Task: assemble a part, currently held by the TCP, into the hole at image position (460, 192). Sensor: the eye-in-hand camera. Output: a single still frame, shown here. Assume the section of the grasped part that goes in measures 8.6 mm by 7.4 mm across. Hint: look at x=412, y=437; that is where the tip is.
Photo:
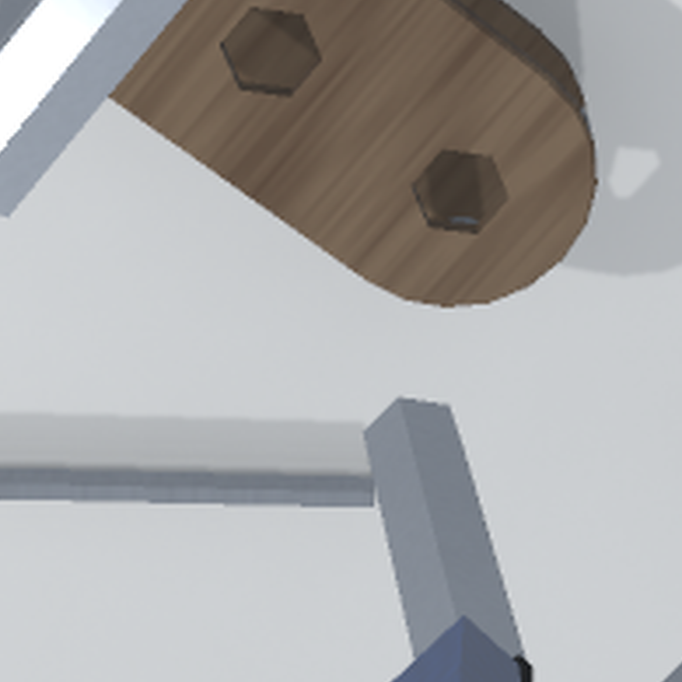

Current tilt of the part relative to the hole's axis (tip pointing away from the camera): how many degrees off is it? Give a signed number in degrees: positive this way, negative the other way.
0.8

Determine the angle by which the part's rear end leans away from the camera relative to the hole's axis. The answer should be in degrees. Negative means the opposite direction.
-0.8

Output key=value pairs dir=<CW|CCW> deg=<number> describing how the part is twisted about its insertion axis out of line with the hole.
dir=CW deg=4.7

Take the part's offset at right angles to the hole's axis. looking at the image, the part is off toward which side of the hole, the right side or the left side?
the left side

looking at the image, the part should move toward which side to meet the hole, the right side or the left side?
the right side

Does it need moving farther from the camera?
No.

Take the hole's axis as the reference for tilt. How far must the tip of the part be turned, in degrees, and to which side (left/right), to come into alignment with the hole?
5.7 degrees, right

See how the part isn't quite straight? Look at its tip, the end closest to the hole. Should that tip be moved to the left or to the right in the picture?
Right
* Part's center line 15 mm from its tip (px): x=436, y=528
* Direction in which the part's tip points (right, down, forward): [-0.19, -0.43, 0.88]
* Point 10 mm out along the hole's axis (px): x=464, y=237
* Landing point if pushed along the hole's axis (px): x=404, y=263
